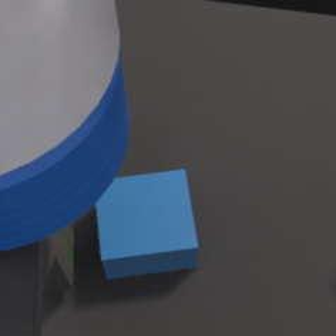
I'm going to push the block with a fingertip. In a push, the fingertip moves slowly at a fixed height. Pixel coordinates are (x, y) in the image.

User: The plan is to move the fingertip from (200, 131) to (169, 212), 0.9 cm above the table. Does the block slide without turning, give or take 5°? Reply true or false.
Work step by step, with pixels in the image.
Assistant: In the image, it goes mostly down.
The center of mass is at (146, 224).
The push's line passes right of the center of mass.
Pushing down, right of the center of mass, turns it clockwise.
Answer: false
